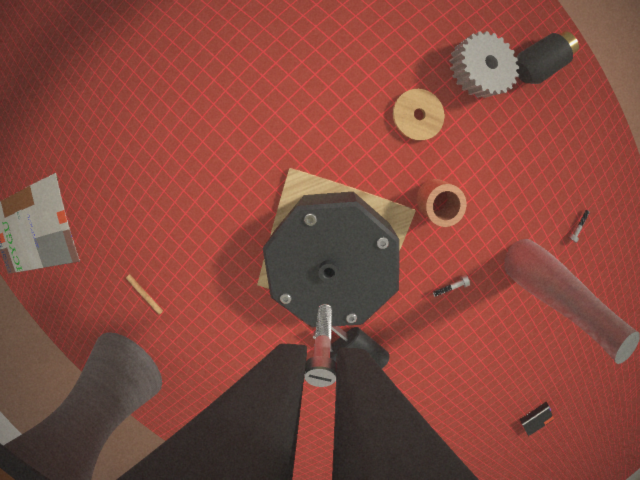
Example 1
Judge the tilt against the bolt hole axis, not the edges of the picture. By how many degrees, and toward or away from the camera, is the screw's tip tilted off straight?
9 degrees, toward the camera.
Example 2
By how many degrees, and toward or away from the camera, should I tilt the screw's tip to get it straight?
9 degrees, away from the camera.
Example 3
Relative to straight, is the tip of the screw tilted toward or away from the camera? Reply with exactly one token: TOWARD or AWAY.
TOWARD
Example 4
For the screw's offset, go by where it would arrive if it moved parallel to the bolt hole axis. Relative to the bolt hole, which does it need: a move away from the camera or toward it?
away
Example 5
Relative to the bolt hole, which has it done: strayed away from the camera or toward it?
toward
